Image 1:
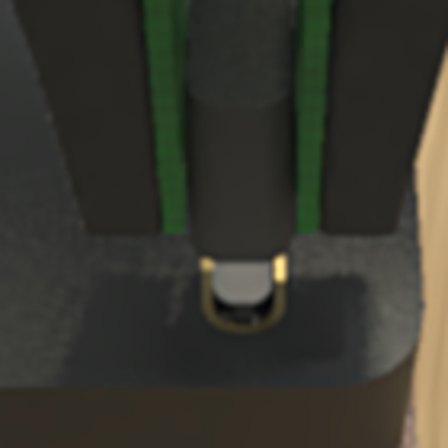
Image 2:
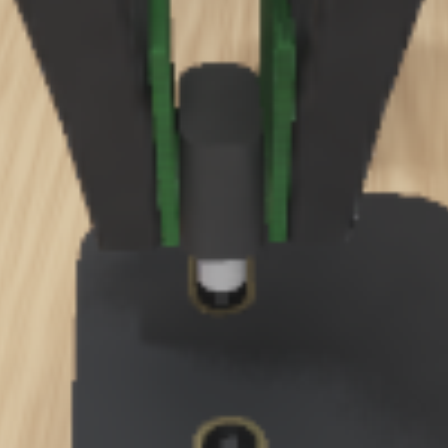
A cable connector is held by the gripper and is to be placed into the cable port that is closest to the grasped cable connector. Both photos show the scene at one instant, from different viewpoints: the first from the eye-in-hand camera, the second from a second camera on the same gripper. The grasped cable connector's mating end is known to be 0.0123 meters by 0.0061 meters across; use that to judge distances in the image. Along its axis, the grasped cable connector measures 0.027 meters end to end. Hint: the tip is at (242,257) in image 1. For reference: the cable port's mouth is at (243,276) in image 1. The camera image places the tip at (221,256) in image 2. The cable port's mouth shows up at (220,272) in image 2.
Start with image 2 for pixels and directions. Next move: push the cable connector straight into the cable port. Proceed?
Yes. It's lined up and straight, so guide it straight in.
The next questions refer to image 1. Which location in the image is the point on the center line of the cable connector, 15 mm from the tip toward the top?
(241,149)
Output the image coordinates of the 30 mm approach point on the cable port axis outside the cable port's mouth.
(240,43)
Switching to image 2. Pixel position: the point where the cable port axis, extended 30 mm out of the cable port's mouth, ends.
(218,104)
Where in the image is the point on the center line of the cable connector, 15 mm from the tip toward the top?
(220,176)
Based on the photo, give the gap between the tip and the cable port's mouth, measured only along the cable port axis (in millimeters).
3.0 mm
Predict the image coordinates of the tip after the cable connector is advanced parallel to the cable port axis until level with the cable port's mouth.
(221,271)
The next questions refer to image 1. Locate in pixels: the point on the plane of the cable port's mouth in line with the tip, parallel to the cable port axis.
(242,277)
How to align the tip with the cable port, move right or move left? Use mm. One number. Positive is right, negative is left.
0.1
